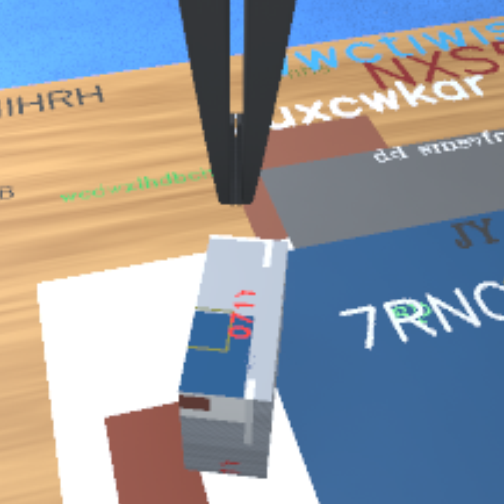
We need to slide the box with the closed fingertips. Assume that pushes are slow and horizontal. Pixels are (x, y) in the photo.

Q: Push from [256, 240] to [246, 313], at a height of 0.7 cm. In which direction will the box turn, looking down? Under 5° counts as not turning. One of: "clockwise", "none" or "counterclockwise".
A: none
